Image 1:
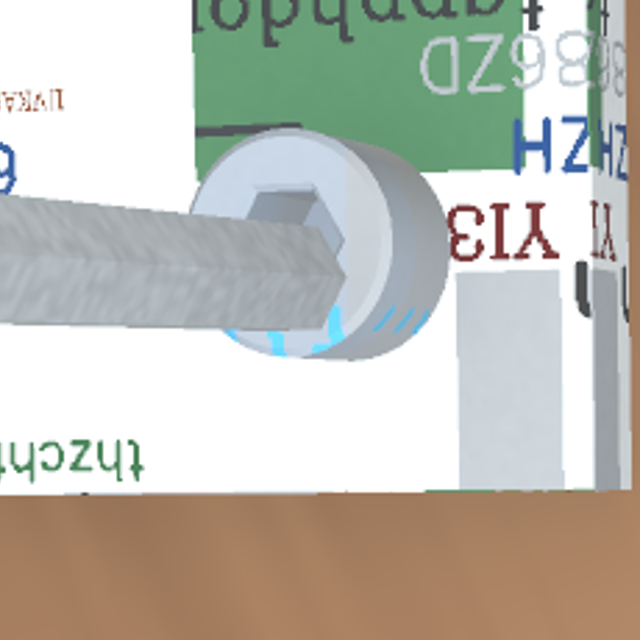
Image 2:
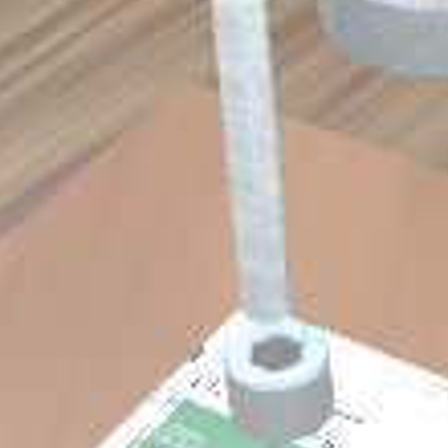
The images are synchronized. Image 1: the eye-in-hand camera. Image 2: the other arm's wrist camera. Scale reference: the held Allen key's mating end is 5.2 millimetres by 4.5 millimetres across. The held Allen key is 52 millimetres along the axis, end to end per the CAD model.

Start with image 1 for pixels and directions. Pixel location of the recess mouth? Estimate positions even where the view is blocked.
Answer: (283, 242)

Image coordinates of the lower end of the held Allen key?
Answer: (296, 279)

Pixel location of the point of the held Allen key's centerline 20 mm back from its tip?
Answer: (69, 264)

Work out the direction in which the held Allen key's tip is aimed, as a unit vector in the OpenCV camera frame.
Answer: [0.29, -0.09, 0.95]

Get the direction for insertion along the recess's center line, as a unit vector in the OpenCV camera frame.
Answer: [0.29, -0.06, 0.96]

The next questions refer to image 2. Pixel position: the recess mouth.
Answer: (276, 351)

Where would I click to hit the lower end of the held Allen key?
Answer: (267, 309)

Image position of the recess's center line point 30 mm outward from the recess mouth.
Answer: (248, 102)

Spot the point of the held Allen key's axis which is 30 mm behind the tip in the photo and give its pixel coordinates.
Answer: (243, 52)

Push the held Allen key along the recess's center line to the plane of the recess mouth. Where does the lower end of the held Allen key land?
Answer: (270, 333)

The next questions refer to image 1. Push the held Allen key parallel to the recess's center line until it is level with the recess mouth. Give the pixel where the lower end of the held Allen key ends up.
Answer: (325, 282)

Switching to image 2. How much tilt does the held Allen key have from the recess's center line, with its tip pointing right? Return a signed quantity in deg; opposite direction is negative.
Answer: -1

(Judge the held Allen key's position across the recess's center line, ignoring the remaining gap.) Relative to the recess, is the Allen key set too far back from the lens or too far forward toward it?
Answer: Too far back from the lens, 3 mm.

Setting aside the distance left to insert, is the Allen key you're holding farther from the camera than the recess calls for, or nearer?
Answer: Farther

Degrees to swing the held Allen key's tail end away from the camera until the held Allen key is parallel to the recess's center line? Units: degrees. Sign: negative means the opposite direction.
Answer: -1
